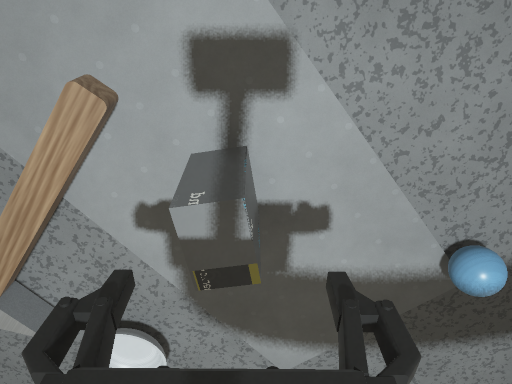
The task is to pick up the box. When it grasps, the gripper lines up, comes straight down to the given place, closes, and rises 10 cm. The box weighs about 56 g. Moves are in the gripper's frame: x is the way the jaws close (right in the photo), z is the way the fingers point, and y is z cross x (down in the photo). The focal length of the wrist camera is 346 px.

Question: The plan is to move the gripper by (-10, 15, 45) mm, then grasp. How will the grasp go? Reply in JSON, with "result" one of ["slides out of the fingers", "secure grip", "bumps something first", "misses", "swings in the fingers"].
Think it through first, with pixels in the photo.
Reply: Open fingertips: (143, 244) and (294, 246)
Their height above the table: 76 mm
Way in: clear.
The fingers overlap it by 3 mm from their tips.
Width at the pads: 45 mm
Once gripped, the pads press on it about 10° from head-on.
Weight: about 56 g
Center of mass: (223, 213), 1 mm horizontally from the middle of where it's gripped
The pads can hold that.
Answer: {"result": "secure grip"}
